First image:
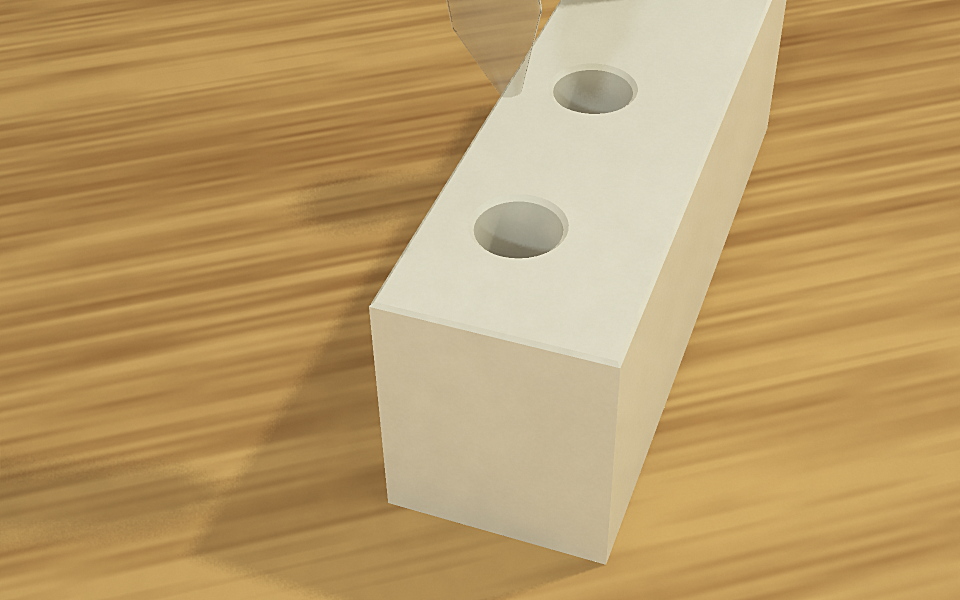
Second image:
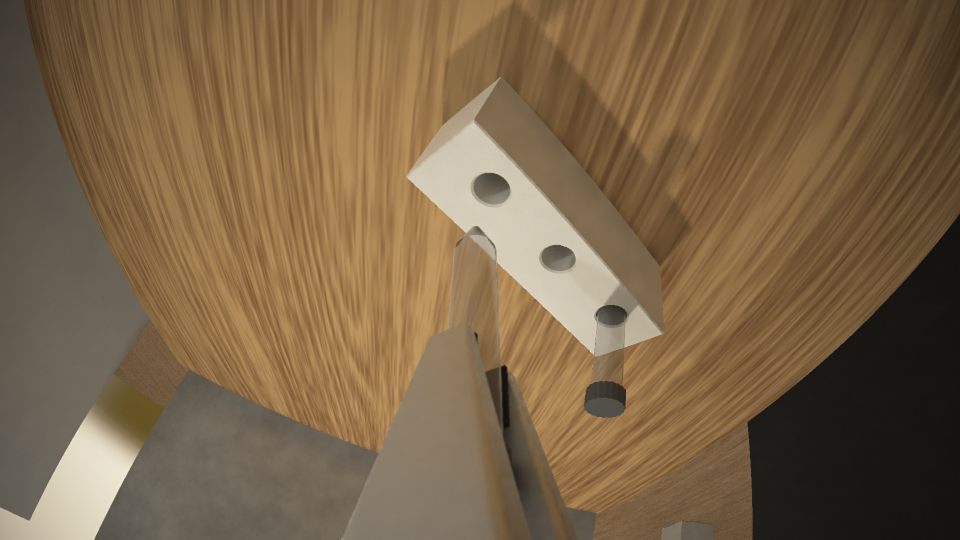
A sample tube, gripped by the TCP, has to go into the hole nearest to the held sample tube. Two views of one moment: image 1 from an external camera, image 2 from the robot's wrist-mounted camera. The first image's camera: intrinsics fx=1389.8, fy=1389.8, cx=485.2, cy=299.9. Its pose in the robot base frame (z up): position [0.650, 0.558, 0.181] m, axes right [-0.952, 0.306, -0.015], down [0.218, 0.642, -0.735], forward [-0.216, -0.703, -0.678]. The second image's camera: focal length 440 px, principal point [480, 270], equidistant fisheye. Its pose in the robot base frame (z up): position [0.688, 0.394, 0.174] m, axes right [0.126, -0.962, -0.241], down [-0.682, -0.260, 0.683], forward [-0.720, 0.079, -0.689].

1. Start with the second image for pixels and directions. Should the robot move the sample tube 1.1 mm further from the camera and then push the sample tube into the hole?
No. Swing the sample tube's rear end 12 deg to the left and 8 deg further from the camera, pivoting on its tip. Then make that move, and push it straight in.

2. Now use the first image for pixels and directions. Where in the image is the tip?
[510, 92]

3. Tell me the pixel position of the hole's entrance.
[518, 225]

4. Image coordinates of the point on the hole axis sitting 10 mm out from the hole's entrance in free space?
[518, 171]

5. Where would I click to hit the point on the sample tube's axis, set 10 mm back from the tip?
[497, 23]

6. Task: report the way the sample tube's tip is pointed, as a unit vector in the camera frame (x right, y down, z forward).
[0.18, 0.83, 0.52]

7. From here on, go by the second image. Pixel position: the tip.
[475, 229]

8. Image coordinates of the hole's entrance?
[491, 190]

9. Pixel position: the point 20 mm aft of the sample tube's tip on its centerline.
[474, 273]

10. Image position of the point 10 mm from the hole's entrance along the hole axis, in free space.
[484, 206]

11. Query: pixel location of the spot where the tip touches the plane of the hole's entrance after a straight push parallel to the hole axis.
[492, 188]

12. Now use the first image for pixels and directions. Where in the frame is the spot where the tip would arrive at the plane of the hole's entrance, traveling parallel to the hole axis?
[511, 225]
